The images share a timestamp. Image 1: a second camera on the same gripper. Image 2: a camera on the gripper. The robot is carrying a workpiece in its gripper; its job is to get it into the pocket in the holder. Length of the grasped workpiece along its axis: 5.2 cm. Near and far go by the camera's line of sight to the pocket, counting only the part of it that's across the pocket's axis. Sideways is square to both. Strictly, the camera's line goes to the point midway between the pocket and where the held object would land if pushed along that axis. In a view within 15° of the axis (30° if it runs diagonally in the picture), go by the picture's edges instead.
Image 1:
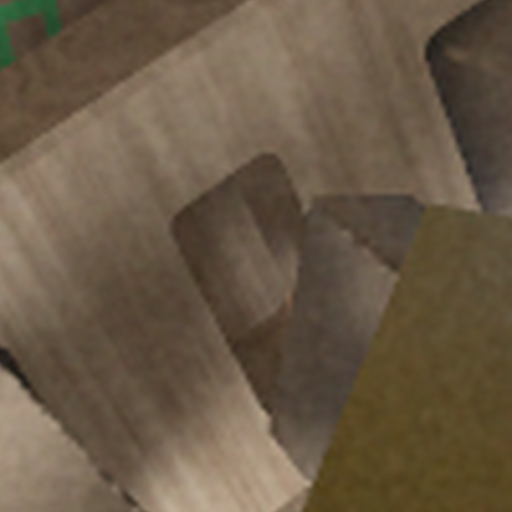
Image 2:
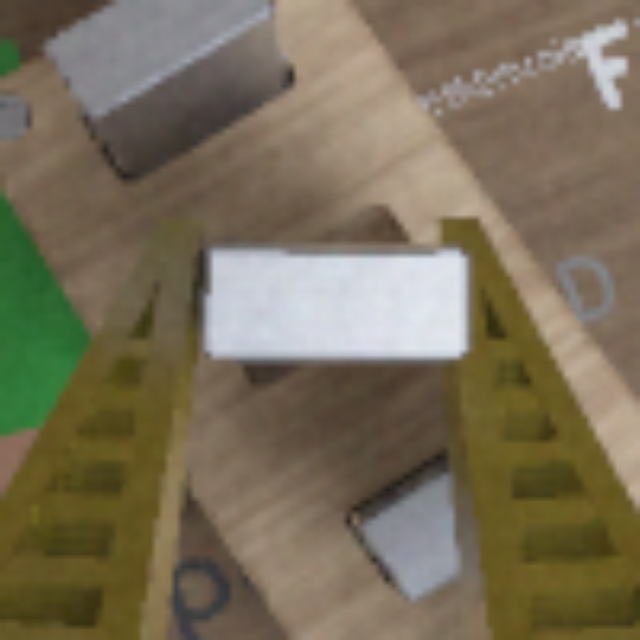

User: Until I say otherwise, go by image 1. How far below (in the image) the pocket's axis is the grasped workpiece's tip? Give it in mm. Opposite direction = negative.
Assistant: -1.3
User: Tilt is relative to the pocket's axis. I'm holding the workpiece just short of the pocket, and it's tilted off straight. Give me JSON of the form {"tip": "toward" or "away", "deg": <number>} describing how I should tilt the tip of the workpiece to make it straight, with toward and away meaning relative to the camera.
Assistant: {"tip": "toward", "deg": 4.5}
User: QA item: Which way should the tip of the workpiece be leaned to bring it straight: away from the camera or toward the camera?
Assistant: The tip should be leaned 4.5° toward the camera.
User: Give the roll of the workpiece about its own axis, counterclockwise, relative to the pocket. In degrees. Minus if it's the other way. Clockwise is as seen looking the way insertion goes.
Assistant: -33.5
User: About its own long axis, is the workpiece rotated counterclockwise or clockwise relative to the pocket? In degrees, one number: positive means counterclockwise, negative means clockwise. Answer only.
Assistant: -33.5
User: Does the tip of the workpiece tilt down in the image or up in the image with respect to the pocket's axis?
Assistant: Up
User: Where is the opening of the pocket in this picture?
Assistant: [271, 289]
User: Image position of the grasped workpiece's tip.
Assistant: [338, 316]
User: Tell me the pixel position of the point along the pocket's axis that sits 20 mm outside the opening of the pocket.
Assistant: [390, 367]
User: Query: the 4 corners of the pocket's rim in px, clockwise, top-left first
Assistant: [163, 221], [274, 143], [366, 348], [269, 423]
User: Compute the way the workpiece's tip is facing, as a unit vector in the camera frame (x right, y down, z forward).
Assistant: [-0.43, -0.34, 0.84]
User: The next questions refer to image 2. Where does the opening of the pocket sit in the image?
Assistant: [320, 295]
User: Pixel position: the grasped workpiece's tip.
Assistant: [306, 285]
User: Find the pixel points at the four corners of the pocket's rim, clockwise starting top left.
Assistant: [200, 309], [382, 197], [440, 280], [257, 394]
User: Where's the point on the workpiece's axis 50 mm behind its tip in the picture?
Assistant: [336, 304]
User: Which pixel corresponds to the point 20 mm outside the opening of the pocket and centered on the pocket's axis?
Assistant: [317, 279]
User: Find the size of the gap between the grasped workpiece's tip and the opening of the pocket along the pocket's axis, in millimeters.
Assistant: 11.2 mm
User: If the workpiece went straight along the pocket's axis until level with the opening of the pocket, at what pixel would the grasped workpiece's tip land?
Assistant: [308, 294]
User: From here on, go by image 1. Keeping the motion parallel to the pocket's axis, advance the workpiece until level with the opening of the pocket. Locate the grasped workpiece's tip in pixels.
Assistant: [274, 275]
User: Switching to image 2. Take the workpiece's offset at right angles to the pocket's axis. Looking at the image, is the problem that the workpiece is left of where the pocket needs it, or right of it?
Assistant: It's left of it.
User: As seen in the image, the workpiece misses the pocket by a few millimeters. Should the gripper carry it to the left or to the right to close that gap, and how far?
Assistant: To the right, 1.5 mm
